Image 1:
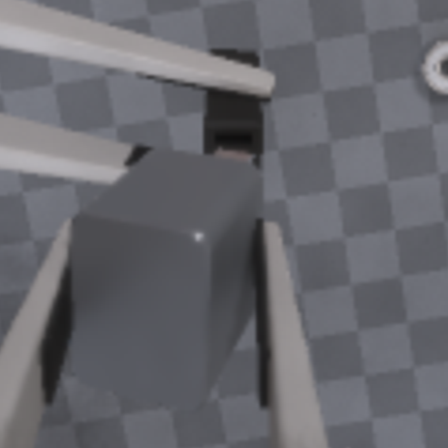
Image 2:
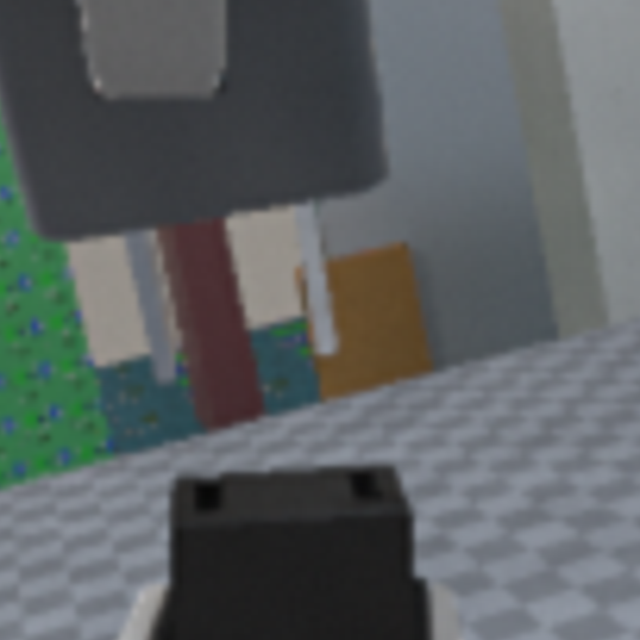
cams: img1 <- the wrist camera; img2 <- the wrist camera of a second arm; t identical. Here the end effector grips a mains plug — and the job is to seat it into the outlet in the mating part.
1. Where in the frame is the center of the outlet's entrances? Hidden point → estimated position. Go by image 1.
(232, 169)
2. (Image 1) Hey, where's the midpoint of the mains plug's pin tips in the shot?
(235, 189)
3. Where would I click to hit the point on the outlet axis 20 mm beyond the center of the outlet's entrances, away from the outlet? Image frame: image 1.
(232, 230)
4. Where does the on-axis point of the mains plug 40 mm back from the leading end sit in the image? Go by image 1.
(140, 307)
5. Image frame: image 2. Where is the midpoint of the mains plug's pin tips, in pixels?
(246, 350)
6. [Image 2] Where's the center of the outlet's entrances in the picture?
(287, 490)
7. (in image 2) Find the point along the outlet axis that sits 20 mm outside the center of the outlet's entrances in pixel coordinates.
(279, 252)
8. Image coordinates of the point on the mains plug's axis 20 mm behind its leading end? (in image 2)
(203, 126)
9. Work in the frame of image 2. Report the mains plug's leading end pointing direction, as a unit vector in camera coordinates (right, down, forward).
[0.11, 0.88, 0.46]
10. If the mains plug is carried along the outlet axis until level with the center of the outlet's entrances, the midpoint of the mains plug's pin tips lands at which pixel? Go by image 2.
(251, 491)
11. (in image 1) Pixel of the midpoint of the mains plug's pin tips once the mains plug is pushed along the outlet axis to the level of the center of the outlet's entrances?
(235, 155)
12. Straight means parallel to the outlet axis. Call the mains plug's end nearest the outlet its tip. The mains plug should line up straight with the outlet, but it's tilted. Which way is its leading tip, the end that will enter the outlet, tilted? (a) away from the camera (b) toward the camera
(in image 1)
a
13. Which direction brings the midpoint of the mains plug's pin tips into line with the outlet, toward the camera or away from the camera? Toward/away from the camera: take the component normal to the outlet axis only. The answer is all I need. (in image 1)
Away
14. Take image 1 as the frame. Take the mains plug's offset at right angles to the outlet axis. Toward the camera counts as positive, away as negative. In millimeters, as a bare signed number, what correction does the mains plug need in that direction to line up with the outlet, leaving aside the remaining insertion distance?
-2.9
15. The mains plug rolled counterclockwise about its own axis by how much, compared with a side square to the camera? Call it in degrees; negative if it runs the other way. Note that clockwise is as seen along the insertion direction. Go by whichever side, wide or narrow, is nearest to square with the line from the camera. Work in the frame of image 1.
34
